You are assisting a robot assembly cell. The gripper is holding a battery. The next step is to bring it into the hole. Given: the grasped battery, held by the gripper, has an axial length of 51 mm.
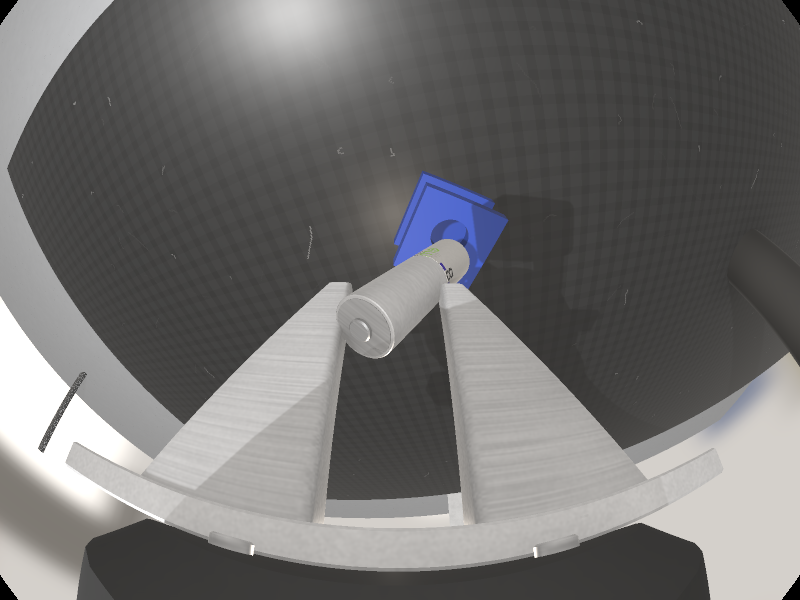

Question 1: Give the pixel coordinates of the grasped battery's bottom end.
(449, 259)

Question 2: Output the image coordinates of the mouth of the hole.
(449, 237)

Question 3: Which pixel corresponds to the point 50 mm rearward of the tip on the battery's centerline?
(362, 328)

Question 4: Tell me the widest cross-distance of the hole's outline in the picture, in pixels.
38 px

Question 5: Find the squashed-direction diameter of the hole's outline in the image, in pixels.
34 px

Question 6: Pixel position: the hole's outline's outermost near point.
(444, 220)

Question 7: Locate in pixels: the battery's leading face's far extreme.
(452, 279)

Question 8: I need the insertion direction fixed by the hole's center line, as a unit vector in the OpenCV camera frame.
[0.00, -0.61, 0.79]

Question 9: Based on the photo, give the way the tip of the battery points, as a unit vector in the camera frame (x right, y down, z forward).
[0.48, -0.38, 0.79]

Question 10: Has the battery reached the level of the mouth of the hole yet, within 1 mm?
no

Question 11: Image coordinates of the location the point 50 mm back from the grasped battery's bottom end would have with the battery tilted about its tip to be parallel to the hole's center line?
(479, 382)

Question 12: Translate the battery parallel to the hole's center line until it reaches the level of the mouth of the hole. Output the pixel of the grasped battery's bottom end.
(443, 237)

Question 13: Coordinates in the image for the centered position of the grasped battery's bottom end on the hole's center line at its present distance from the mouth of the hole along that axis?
(456, 259)

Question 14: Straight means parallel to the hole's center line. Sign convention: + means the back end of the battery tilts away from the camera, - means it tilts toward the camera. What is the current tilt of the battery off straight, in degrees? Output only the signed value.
-21

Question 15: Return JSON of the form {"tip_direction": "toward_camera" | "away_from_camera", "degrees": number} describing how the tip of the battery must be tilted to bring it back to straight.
{"tip_direction": "toward_camera", "degrees": 21}

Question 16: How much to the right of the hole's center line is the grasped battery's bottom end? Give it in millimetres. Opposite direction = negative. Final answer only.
-2

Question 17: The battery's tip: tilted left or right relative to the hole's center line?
right

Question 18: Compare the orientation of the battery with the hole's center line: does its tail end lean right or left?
left

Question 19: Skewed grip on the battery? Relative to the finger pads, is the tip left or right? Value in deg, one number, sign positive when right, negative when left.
29
